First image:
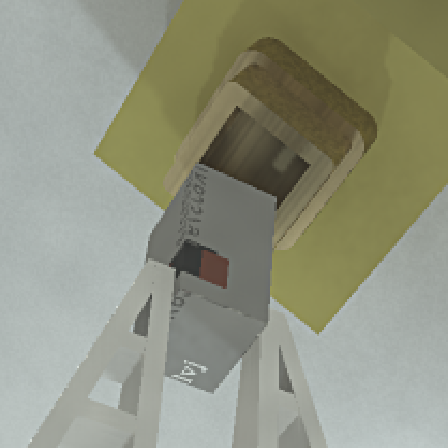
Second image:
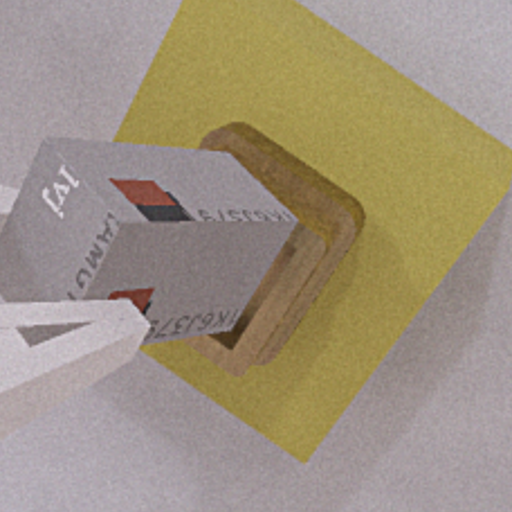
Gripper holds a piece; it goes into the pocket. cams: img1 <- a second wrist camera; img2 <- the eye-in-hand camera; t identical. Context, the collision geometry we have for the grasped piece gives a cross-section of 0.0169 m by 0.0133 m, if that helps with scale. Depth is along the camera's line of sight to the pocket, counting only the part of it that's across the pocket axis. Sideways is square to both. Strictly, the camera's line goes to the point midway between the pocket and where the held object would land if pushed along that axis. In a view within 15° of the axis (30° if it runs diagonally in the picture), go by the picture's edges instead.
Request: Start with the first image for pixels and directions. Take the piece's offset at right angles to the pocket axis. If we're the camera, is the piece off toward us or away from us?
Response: away from us
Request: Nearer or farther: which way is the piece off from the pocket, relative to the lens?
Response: Farther
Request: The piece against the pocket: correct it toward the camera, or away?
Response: toward the camera
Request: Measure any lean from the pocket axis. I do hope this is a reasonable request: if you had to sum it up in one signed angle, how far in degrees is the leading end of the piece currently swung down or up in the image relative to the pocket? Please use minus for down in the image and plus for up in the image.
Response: +23.9°
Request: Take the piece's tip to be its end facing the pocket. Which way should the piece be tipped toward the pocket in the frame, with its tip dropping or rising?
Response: dropping
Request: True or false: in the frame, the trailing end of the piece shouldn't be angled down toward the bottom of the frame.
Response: True
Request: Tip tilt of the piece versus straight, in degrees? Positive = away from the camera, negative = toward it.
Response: +3.4°
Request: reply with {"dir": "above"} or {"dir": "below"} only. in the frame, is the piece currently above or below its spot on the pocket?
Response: {"dir": "below"}
